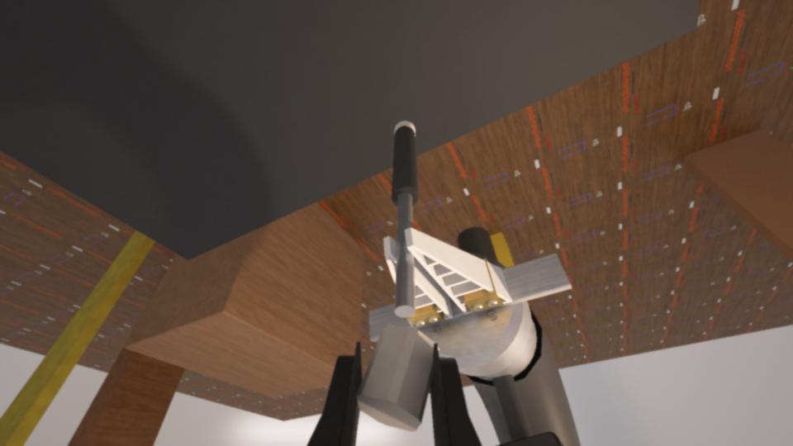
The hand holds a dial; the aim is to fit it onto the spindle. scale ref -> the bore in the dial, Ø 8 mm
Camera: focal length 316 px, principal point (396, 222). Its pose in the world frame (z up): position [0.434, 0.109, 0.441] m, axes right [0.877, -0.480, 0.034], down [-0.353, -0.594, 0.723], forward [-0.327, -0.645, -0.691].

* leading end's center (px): (409, 342)
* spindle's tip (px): (405, 311)
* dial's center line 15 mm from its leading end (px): (394, 387)
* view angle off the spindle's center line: 56°
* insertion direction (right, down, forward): [0.02, -0.65, 0.76]
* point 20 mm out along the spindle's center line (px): (405, 366)
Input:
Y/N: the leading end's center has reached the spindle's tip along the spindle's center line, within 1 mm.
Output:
no
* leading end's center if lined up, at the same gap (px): (405, 342)
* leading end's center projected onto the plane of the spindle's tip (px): (408, 312)
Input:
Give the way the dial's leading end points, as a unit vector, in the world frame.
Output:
[0.27, -0.24, -0.93]
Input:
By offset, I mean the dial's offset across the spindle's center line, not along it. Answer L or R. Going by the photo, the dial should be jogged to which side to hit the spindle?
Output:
L
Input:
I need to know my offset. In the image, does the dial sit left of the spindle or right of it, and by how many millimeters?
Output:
Right of it, 1.4 mm
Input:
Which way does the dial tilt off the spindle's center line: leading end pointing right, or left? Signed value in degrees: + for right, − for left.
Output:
17
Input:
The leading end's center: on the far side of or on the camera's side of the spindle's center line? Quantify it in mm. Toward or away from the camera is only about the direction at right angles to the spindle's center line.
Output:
0.1 mm to the far side
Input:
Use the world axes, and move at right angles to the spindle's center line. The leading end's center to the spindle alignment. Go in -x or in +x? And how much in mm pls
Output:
1.2 mm -x
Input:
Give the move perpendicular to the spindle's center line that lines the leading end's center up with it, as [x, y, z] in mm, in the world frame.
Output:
[-1.2, 0.7, -0.1]
